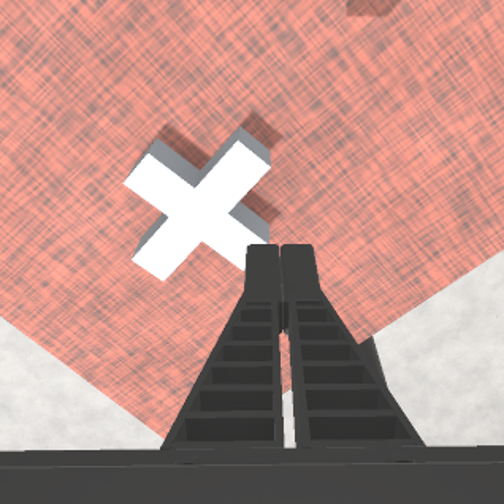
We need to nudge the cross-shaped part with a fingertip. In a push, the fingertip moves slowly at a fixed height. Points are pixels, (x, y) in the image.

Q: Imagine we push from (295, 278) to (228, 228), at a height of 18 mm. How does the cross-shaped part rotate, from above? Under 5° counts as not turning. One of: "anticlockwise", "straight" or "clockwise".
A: straight
